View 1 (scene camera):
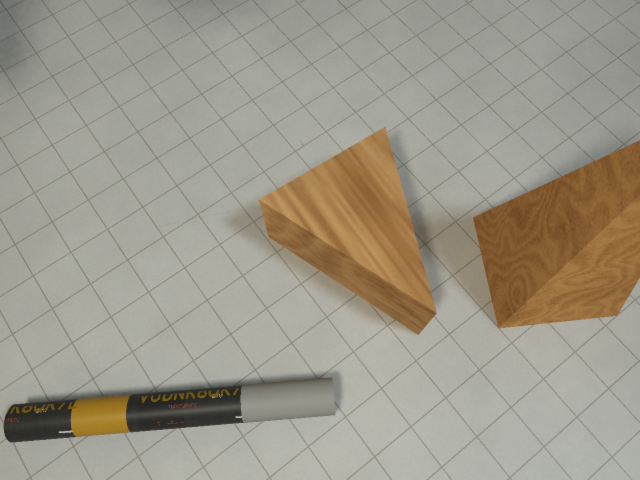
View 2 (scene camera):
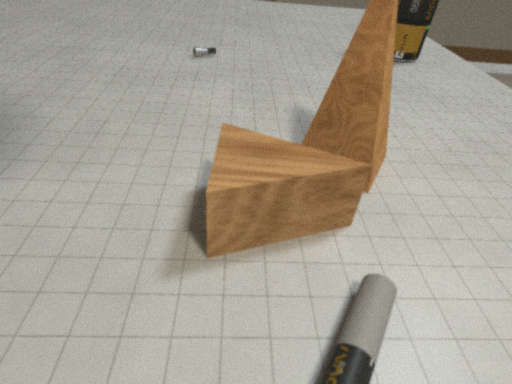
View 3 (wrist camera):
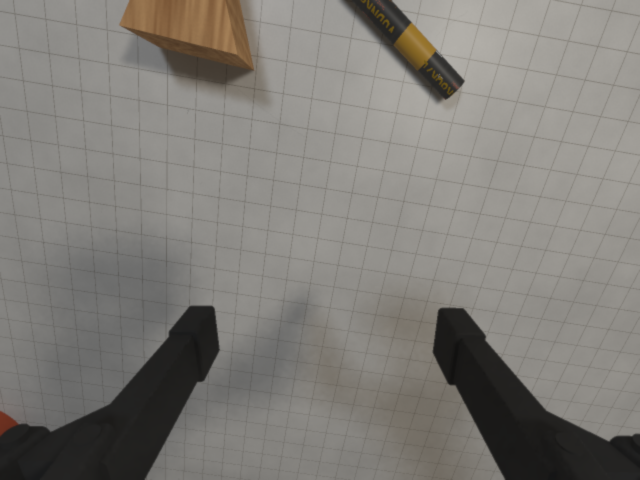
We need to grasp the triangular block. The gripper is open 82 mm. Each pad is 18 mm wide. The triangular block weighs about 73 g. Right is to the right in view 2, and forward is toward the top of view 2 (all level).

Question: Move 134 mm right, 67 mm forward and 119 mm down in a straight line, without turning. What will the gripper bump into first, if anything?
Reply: The triangular block
